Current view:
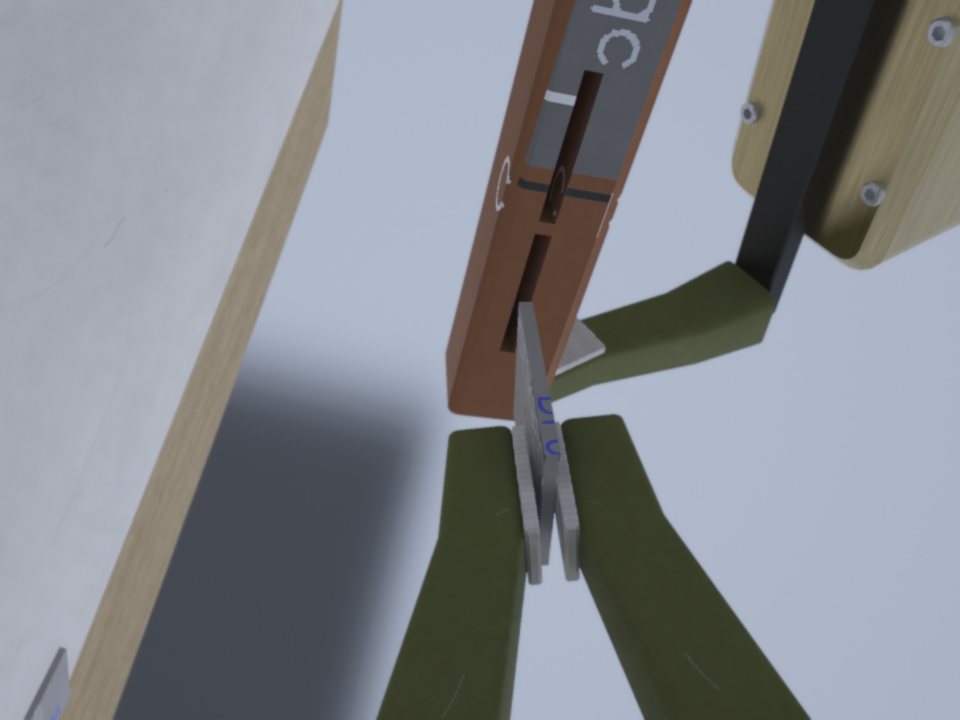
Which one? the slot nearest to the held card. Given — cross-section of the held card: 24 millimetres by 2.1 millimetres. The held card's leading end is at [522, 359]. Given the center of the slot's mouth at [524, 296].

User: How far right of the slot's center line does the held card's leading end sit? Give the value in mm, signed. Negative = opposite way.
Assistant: -2.0
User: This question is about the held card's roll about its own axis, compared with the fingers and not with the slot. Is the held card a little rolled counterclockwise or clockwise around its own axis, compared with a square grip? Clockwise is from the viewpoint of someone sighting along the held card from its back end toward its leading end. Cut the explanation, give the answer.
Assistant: Clockwise
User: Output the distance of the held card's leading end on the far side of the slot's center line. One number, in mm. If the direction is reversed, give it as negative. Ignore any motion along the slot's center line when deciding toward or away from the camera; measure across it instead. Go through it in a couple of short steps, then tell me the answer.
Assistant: Leading end at [522, 359], slot at [524, 296]
Gap along the axis ≈ 9.3 mm
Pushed straight in, it lands at [516, 324]
Its miss has a component of 26.1 px away from the camera
Scale that way ≈ 4.62 px/mm
Offset = 26.1 / 4.62 = 5.6 mm
=> 5.6
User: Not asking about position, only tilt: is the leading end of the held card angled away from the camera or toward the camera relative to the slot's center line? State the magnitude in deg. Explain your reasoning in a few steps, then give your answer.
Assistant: Leading end at [522, 359]
30 mm back along its center line: [545, 502]
If it were straight, that would be at [544, 502]
The difference has a component of 0.3 px away from the camera
At about 4.64 px/mm, that's 0.3 / 4.64 = 0.1 mm
Its back end leans asin(0.1 / 30) = 0° that way
=> 0 degrees
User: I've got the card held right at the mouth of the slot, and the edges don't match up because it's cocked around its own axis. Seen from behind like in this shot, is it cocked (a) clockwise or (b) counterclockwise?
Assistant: b
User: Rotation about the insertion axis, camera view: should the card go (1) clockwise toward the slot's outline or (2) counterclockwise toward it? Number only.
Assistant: 1
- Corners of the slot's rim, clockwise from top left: [534, 233], [552, 236], [514, 352], [499, 351]
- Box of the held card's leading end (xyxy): [513, 301, 532, 412]
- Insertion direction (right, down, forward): [-0.06, -0.65, 0.75]
